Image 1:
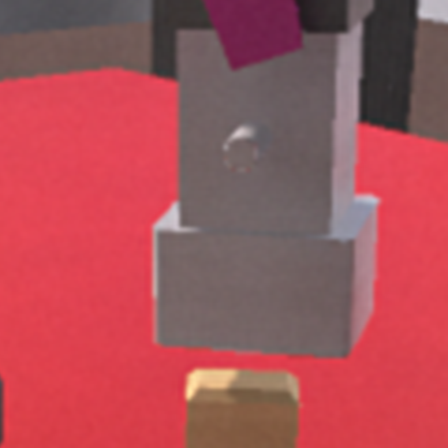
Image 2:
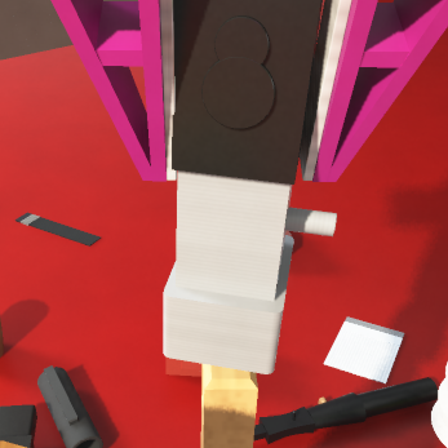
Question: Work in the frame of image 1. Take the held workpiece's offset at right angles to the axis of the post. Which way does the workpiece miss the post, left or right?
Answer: right
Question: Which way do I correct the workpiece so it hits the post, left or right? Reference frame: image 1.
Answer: left
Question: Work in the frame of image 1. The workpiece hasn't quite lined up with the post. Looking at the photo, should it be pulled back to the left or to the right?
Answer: It should be pulled back to the left.
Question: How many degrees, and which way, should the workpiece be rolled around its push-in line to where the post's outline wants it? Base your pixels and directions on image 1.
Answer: 12° counterclockwise.
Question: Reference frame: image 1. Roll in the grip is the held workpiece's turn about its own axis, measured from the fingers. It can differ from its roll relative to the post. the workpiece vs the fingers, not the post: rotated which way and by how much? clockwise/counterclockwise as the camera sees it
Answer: clockwise, 12°
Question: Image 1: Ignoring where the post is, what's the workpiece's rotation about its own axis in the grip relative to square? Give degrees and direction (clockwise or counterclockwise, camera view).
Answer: 12° clockwise
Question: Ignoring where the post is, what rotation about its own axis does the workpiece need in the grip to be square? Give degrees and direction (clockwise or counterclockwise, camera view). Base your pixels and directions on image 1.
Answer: 12° counterclockwise
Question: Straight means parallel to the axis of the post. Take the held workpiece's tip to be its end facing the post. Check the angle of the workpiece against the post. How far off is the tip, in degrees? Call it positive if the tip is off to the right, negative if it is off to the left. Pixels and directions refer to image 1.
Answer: +2°
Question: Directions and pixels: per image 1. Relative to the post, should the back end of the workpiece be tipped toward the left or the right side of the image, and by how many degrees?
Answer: Toward the right side, 2 degrees
